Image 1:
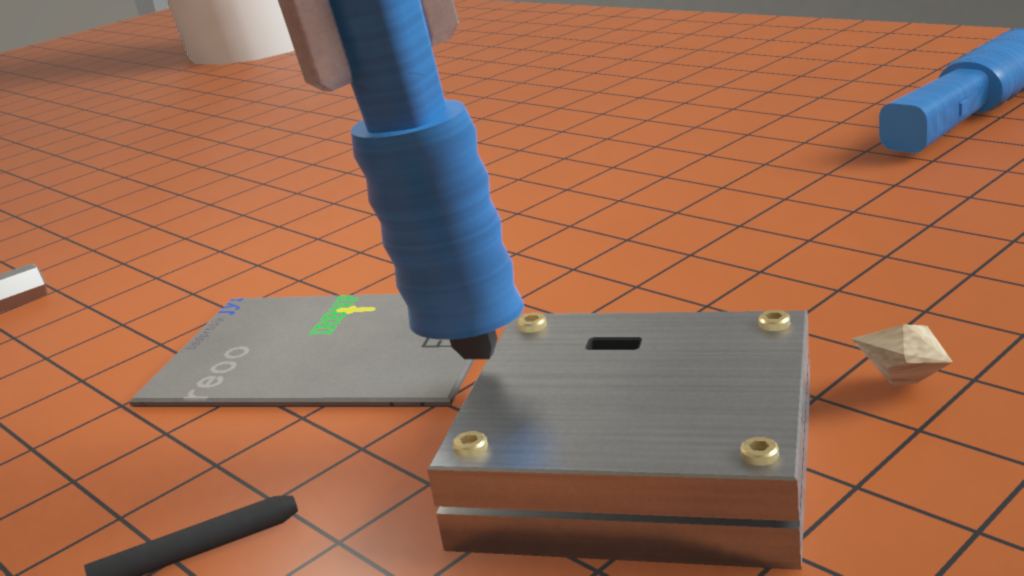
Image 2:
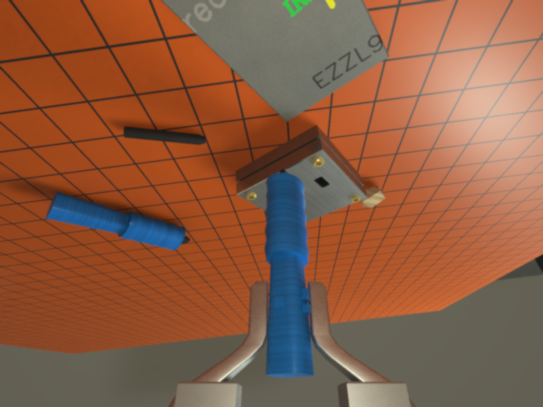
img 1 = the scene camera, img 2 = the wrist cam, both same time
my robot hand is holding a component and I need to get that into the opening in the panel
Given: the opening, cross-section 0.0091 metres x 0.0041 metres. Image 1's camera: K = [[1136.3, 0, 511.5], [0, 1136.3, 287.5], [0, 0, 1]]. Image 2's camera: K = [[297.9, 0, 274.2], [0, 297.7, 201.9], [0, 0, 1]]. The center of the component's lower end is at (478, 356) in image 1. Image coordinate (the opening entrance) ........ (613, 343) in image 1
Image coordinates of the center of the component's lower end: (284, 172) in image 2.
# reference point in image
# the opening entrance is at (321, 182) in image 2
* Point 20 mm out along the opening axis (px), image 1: (601, 240)
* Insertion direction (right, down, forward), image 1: [0.14, 0.90, 0.41]
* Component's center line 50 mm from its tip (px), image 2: (287, 272)
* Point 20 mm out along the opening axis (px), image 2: (329, 215)
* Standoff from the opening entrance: 2.0 mm
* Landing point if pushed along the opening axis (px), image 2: (284, 169)
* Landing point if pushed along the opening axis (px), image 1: (480, 366)
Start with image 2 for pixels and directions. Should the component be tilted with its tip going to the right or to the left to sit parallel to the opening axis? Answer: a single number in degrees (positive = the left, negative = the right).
+4.9
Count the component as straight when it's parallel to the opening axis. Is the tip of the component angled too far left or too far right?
Too far right
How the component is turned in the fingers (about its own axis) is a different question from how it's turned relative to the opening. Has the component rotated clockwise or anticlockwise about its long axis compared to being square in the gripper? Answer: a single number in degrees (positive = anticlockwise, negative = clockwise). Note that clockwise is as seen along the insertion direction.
+28.3
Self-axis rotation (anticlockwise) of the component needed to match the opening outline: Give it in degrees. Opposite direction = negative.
+8.0
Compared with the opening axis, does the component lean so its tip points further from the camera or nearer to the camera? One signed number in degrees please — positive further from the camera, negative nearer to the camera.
+3.6
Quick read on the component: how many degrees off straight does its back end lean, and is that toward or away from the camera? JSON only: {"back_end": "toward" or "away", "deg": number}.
{"back_end": "toward", "deg": 3.6}
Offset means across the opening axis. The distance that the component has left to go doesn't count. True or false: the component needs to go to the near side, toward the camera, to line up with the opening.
False
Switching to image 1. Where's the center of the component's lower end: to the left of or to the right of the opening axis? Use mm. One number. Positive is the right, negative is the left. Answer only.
-24.1
